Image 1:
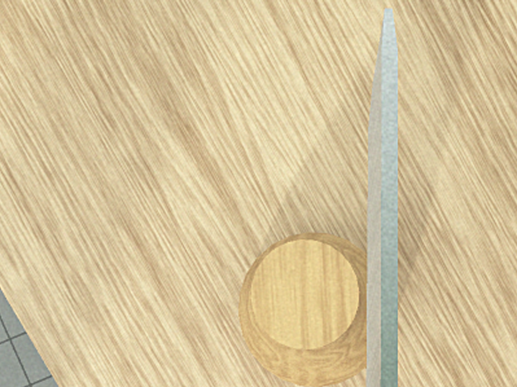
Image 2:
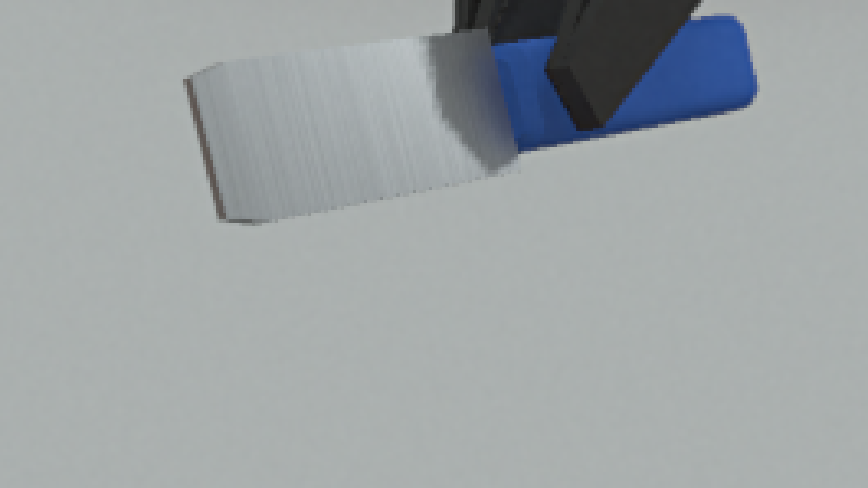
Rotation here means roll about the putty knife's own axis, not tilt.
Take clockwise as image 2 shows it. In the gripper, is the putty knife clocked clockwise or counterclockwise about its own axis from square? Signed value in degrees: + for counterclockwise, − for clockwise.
4.4
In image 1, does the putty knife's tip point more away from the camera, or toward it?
Away
